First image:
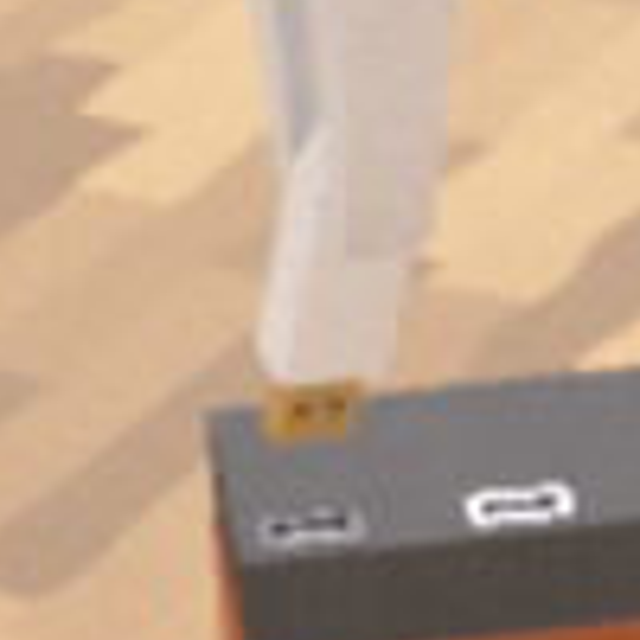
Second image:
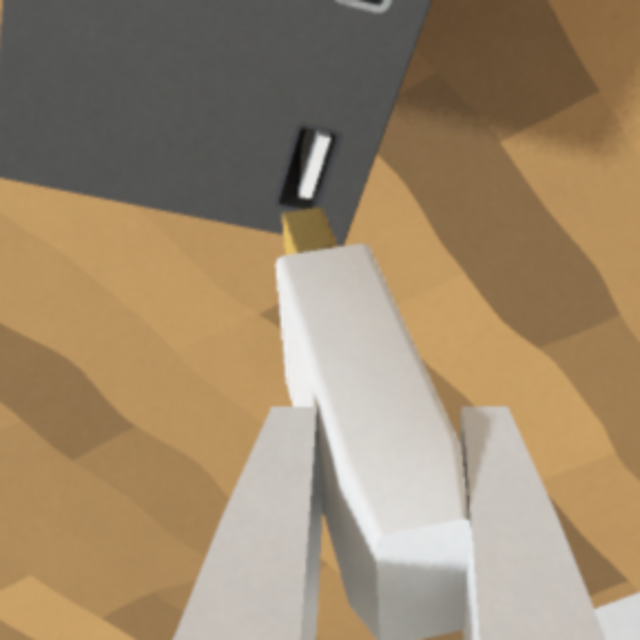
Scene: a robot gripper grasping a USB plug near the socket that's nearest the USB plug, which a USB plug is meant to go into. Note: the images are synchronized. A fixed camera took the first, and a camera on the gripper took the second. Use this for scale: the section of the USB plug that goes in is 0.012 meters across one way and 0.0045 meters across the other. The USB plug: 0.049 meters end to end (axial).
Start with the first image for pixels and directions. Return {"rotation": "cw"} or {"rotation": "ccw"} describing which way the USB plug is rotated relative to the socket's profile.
{"rotation": "ccw"}

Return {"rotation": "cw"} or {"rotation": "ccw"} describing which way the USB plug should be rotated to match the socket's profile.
{"rotation": "cw"}

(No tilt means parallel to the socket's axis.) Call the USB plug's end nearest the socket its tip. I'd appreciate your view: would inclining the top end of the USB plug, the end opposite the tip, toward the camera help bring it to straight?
No

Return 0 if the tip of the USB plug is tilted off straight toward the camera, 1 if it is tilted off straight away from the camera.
1

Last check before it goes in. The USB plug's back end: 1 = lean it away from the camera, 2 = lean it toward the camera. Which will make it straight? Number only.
1

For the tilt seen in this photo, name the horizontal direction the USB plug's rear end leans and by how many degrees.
Right, 13°

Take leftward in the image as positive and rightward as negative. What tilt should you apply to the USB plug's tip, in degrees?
-13°
